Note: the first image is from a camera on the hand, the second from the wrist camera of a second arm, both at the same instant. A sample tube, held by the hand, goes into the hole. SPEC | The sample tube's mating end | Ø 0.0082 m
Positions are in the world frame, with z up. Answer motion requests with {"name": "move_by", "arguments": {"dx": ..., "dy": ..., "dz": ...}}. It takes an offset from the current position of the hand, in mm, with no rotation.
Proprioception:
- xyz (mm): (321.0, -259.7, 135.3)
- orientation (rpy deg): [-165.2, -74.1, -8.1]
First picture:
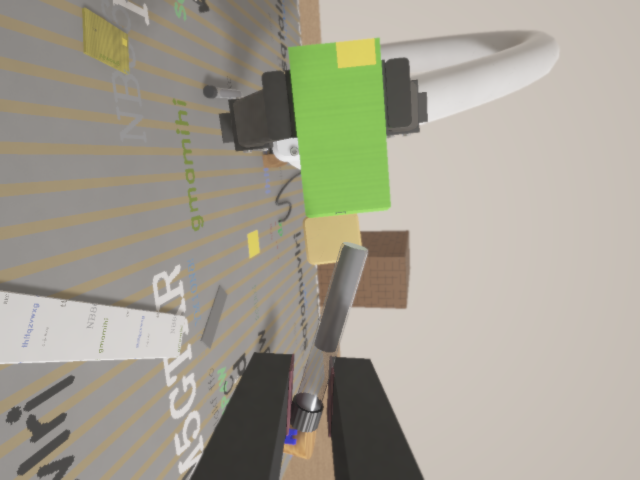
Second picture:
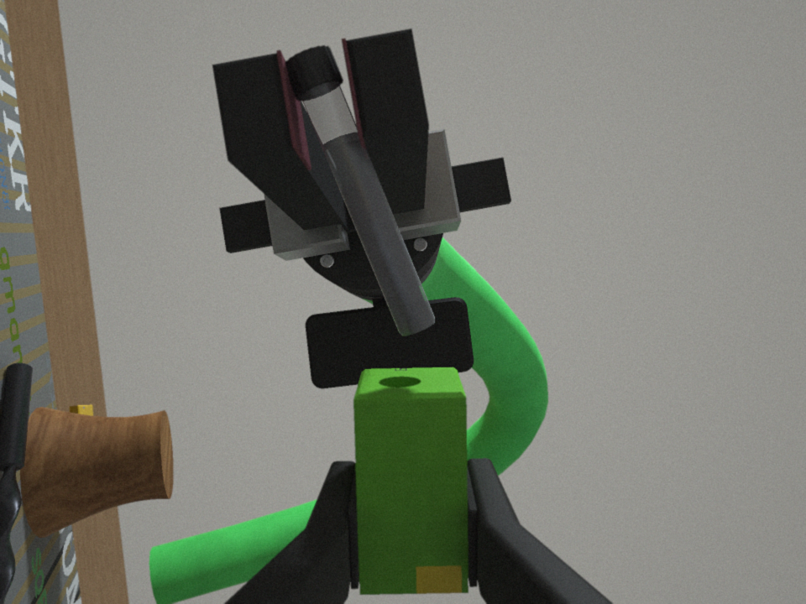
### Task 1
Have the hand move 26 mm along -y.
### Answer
{"name": "move_by", "arguments": {"dx": 0.0, "dy": -26.0, "dz": 0.0}}
